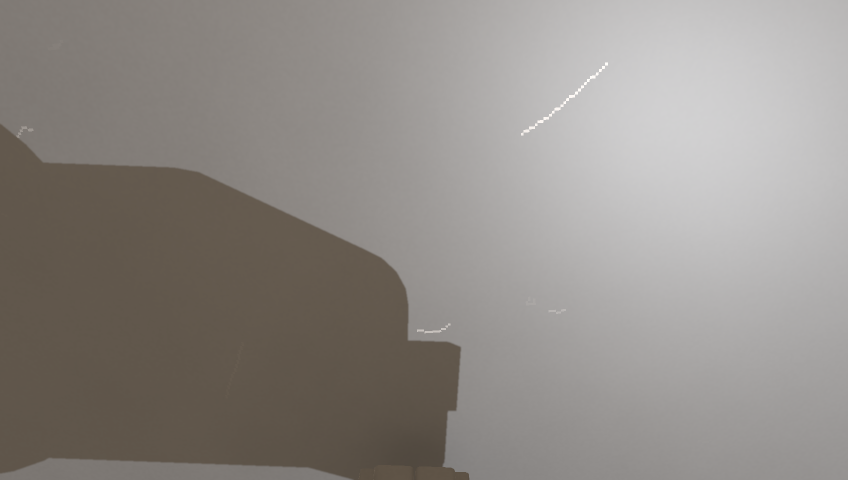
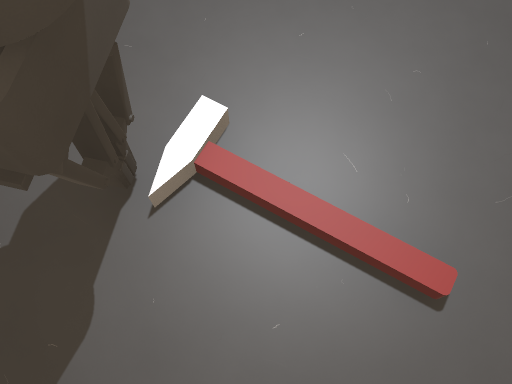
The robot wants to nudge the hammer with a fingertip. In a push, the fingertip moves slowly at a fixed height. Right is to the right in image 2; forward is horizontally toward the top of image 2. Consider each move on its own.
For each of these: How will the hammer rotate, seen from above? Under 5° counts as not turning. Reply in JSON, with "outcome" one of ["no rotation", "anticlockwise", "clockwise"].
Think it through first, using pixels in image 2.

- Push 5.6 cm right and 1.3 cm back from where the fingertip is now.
Center of mass: (207, 153)
Path: (122, 173) to (202, 191)
Looking along the push, its line passes 2.8 cm right of the center of mass.
Pushing on the right turns it counterclockwise.
Answer: {"outcome": "anticlockwise"}

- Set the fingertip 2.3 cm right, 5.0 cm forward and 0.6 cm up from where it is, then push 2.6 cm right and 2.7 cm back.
Center of mass: (207, 153)
Path: (159, 106) to (193, 139)
Looking along the push, its line passes 0.1 cm right of the center of mass.
That leaves almost no lever to turn it.
Answer: {"outcome": "no rotation"}
